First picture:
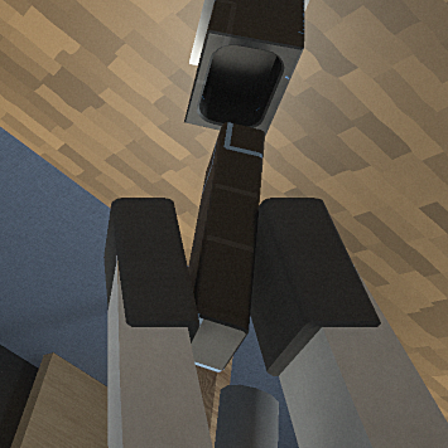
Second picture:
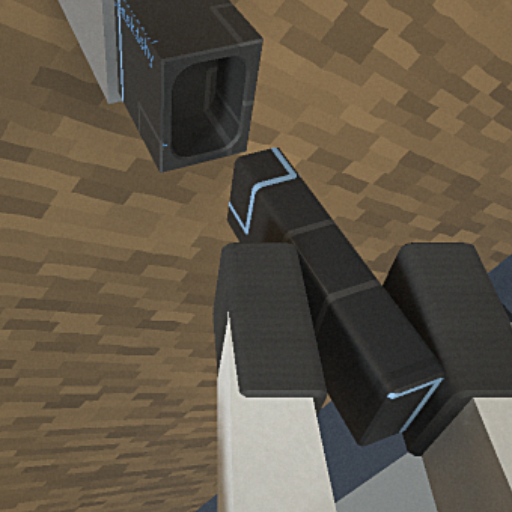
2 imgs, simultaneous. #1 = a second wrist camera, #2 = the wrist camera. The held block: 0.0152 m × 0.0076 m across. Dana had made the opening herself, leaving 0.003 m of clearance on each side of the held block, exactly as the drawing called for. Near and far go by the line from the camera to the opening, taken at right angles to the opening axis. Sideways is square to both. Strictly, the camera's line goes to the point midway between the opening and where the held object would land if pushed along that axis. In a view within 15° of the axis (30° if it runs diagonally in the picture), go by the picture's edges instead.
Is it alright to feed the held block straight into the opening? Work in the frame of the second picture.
Yes. It's lined up and straight, so guide it straight in.

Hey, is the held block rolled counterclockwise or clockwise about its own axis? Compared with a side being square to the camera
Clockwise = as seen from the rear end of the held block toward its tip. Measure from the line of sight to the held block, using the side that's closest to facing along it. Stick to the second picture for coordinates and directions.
Clockwise
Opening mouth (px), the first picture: (237, 90)
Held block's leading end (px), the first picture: (233, 153)
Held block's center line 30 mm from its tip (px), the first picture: (215, 289)
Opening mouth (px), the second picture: (209, 111)
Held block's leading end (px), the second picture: (251, 185)
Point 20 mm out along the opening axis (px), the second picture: (259, 186)
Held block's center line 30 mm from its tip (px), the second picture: (357, 346)
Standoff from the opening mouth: 19.3 mm
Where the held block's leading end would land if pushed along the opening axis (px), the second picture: (203, 112)
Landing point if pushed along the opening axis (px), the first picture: (242, 91)

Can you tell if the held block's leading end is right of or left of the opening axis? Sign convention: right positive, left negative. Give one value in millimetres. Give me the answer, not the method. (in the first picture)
+1.0
